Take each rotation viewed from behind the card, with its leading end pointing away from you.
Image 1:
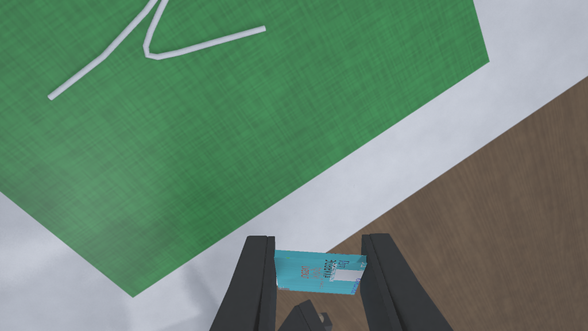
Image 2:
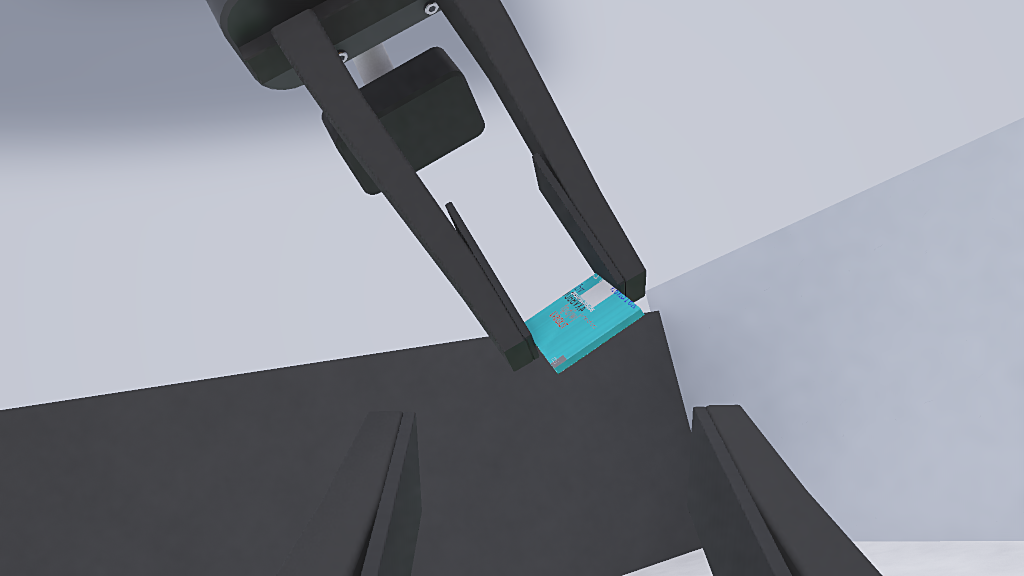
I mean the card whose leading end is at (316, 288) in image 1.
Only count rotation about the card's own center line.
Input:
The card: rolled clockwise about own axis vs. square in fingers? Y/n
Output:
yes
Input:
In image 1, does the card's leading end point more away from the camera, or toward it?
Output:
away
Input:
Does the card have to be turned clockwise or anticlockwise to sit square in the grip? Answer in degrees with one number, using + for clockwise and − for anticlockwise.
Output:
-4.8
